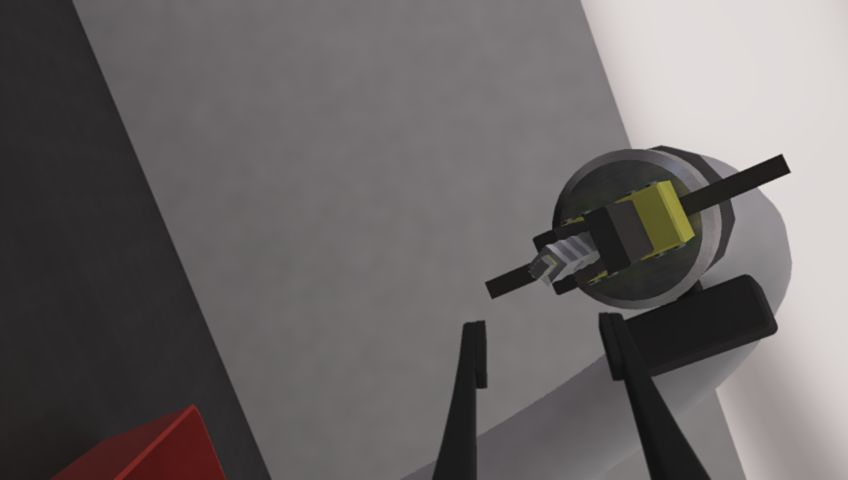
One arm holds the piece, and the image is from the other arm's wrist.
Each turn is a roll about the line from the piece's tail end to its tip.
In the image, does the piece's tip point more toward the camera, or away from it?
Toward

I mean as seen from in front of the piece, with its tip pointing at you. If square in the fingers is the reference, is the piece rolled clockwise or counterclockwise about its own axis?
Counterclockwise

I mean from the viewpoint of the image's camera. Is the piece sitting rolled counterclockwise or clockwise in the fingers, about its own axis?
Counterclockwise
